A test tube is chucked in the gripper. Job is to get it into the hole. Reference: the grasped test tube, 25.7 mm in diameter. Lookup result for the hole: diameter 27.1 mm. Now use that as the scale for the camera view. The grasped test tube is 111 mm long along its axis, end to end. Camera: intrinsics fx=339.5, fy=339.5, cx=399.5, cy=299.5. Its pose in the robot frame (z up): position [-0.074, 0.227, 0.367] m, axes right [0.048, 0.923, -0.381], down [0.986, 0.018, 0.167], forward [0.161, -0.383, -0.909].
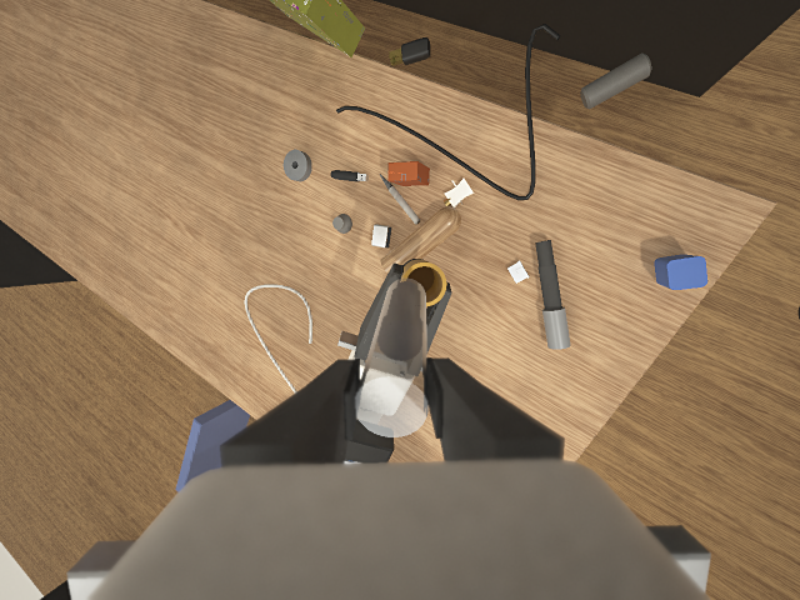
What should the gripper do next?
Tilt the test tube's back end 5° right and 12° up in the image, pivoting on its tip. Move the test tube 14.6 mm right and 4.2 mm up in the image. Then guide it straight in.
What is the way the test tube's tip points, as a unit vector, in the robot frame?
[-0.20, -0.30, -0.93]
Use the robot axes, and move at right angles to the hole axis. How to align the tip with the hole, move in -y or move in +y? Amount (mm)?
13.5 mm +y
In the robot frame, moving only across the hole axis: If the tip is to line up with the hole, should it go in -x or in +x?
-x
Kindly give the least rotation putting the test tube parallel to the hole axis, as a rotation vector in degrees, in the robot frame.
[-6, -10, 5]
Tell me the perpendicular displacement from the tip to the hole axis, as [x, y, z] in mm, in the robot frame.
[-3.5, 13.5, -5.9]
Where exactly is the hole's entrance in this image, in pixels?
(424, 284)
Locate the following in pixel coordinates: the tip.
(406, 296)
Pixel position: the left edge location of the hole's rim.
(405, 284)
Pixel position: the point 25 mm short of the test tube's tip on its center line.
(404, 311)
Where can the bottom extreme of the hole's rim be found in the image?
(424, 302)
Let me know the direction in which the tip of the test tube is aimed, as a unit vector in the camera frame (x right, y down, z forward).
[0.06, -0.36, 0.93]
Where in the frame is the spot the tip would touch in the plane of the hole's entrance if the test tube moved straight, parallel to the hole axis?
(404, 290)
